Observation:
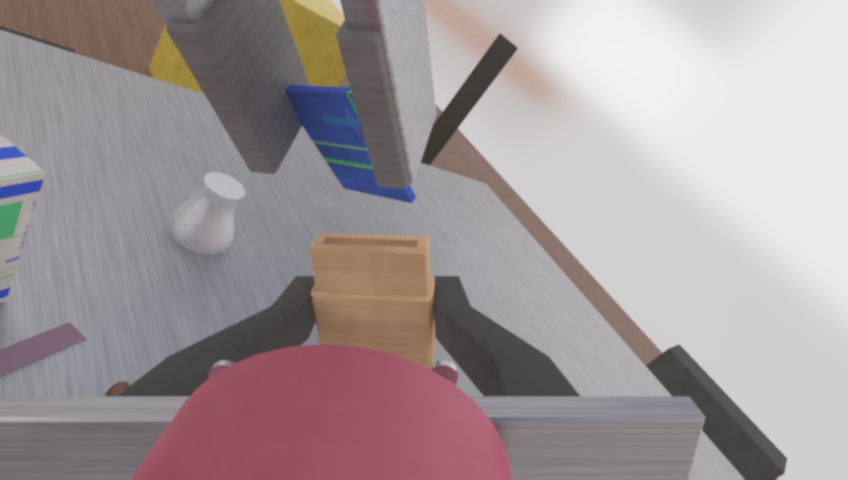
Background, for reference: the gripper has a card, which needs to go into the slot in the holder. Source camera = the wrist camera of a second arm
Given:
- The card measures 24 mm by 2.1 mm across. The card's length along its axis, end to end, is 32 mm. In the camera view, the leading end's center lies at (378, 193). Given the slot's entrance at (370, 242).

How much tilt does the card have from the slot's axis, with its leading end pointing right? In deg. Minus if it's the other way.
21
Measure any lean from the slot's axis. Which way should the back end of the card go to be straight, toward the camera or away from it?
Away from the camera, by 16°.
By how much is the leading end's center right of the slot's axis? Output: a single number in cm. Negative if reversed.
0.32
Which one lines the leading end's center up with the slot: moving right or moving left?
Left
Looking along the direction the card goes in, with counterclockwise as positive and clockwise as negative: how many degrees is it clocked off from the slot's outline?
-31°
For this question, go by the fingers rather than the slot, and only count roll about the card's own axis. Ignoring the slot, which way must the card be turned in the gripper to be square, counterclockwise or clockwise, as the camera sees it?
It must be turned counterclockwise in the gripper.
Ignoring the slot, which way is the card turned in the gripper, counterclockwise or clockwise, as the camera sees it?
It's turned clockwise in the gripper.
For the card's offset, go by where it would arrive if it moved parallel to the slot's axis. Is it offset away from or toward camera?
Away
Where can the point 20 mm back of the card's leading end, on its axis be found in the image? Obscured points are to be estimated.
(342, 133)
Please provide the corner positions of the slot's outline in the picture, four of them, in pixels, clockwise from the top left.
(325, 237), (418, 240), (416, 247), (321, 243)
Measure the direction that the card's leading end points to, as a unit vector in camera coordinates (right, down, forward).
[0.34, 0.62, 0.71]
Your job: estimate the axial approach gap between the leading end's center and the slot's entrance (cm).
1.27
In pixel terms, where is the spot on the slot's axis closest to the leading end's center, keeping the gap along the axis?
(366, 198)
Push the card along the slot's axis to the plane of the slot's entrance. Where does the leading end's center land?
(381, 235)
